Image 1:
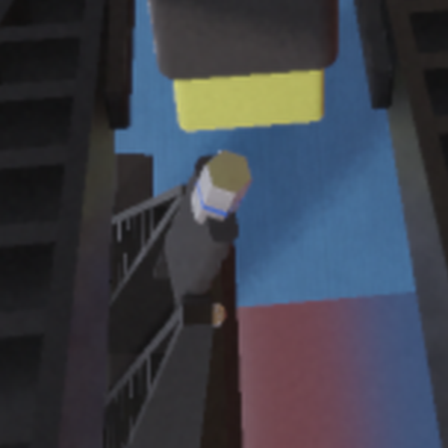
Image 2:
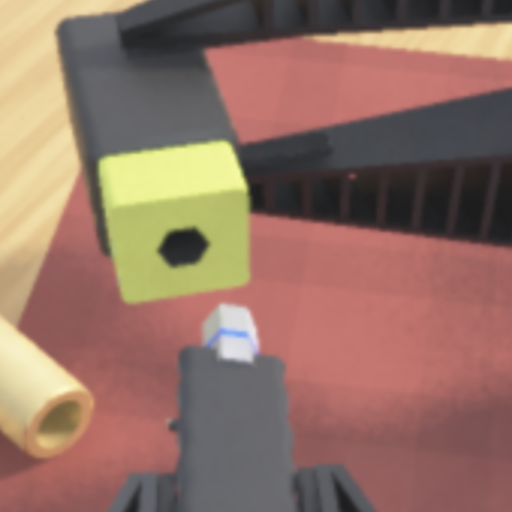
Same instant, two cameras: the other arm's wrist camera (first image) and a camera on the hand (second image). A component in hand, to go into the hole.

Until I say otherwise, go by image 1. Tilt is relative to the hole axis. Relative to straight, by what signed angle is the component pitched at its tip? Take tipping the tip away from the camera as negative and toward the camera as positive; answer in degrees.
+11°
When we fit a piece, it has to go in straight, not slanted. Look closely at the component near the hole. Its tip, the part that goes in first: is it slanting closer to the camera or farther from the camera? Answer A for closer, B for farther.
A
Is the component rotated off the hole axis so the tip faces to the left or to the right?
Right
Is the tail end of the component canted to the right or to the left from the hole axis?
Left
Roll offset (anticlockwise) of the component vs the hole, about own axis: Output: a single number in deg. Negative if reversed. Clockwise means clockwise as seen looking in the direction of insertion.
-13
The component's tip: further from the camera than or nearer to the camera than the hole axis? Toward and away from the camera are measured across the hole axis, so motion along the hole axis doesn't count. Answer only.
Nearer
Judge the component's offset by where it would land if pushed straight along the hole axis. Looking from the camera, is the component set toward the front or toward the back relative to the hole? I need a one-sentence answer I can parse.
It is set toward the front.
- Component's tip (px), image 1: (229, 171)
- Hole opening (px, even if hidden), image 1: (248, 64)
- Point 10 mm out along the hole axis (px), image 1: (251, 114)
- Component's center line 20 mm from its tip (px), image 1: (203, 227)
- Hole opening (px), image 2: (183, 247)
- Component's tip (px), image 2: (229, 324)
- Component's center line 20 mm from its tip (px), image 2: (234, 421)
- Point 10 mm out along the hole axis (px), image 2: (198, 297)
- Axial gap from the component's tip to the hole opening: 19.2 mm
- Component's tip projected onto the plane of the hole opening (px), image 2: (197, 224)
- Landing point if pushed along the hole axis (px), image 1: (220, 80)
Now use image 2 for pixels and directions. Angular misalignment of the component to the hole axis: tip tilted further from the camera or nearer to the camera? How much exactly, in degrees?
15 degrees further
